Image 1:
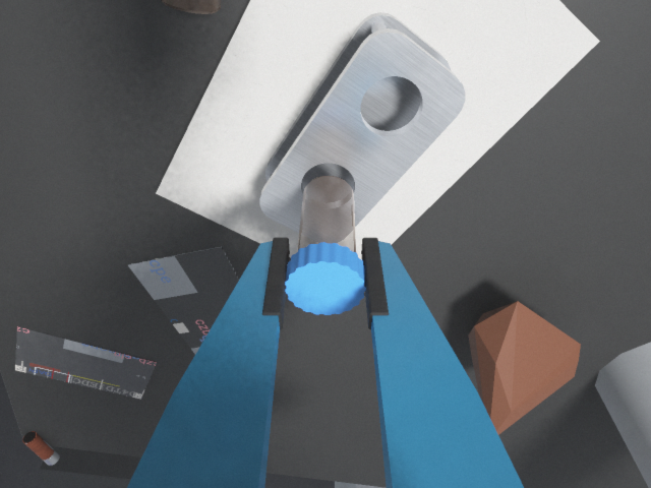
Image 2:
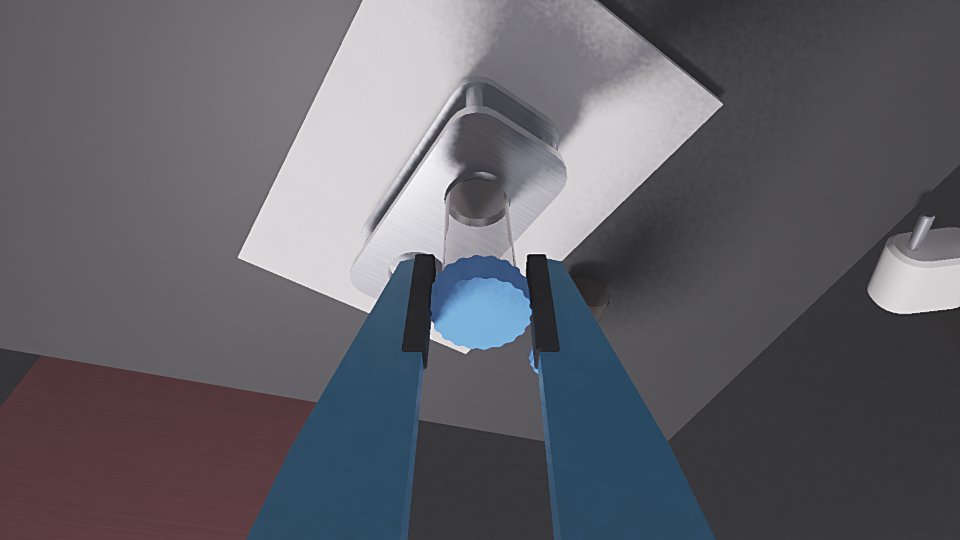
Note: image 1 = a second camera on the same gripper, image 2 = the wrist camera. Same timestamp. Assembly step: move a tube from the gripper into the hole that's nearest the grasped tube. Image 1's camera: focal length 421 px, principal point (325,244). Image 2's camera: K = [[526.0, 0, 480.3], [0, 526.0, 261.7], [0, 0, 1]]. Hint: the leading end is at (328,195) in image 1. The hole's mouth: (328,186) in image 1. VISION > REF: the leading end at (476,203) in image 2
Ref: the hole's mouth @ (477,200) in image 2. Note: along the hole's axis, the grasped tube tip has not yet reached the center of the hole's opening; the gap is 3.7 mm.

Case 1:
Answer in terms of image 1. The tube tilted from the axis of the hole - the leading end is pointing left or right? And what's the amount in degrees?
2° right

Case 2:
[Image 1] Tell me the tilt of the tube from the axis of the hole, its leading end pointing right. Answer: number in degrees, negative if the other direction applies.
+2

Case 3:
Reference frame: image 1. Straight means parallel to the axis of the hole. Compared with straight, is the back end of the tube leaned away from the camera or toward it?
Away from the camera

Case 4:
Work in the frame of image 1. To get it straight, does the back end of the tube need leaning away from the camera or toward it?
Toward the camera

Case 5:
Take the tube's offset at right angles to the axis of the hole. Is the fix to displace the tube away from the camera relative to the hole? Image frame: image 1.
No

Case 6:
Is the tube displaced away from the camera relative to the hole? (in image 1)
Yes
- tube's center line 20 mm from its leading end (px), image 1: (327,230)
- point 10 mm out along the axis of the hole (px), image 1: (328,202)
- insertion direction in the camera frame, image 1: [0.00, -0.65, 0.76]
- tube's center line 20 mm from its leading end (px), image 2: (478,244)
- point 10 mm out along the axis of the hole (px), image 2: (477,220)
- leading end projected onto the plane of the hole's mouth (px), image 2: (477,196)
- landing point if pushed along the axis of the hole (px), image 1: (328,190)
